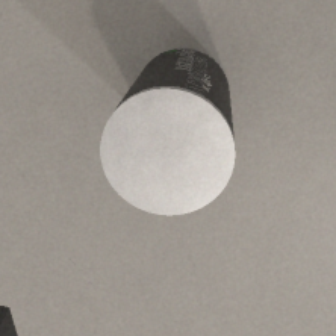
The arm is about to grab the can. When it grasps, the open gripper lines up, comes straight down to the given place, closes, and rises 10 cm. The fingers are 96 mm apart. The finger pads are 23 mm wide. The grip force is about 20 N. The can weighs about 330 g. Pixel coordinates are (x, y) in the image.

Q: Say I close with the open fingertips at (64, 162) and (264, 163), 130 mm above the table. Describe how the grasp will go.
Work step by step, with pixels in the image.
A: Way in: clear.
Between the pads: nothing. They close 8 mm short of it.
Answer: The fingers miss it, and close on air.
